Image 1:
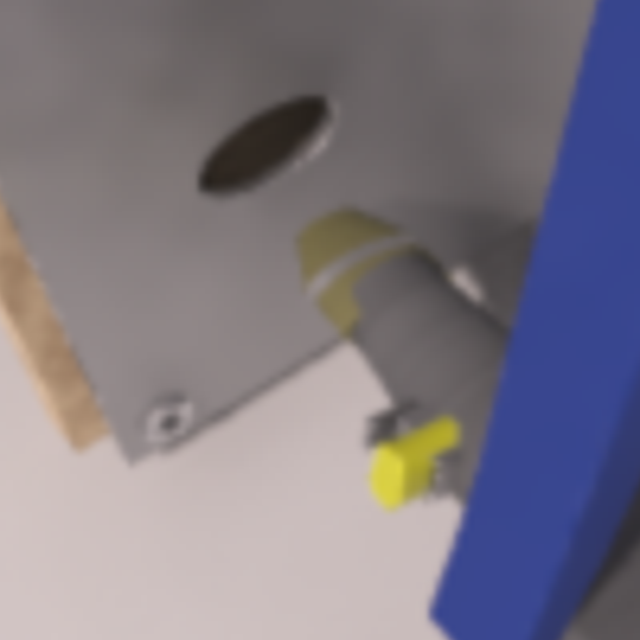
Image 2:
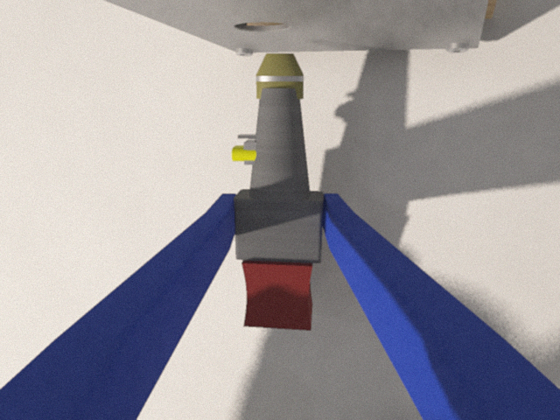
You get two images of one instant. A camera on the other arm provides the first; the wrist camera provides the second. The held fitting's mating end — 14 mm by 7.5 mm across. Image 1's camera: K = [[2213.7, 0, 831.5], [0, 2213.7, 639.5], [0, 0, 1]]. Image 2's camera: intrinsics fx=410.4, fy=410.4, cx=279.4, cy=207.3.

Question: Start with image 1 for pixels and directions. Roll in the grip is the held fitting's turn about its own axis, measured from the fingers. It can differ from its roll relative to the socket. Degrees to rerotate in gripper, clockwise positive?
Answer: +6°

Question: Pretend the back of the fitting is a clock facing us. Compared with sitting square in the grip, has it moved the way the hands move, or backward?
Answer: It has moved backward, 6°.

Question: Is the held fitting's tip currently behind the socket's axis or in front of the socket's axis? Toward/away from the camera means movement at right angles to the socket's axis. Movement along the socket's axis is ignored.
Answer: behind

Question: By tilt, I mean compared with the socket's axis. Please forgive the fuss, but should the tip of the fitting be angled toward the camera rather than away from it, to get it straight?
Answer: No

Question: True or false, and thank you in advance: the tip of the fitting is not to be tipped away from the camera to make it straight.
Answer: False

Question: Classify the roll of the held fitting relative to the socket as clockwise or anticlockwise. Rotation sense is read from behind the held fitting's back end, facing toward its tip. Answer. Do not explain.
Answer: clockwise

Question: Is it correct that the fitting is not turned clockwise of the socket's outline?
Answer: No
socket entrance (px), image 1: (269,147)
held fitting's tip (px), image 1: (328,226)
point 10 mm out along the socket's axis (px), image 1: (326,209)
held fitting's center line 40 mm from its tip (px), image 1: (569,502)
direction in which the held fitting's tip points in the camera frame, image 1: [-0.65, -0.73, 0.23]
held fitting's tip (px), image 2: (279,53)
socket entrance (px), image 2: (261,27)
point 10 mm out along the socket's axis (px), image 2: (260,66)
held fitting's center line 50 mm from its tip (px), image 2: (279,219)
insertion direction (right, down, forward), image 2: [0.06, -0.98, -0.19]
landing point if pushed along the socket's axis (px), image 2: (280,34)
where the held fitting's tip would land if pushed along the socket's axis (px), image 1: (299,195)

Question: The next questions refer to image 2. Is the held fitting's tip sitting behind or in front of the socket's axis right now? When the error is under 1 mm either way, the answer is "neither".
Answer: behind

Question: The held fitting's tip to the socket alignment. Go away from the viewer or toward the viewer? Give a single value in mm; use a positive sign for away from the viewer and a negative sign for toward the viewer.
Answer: -7.2
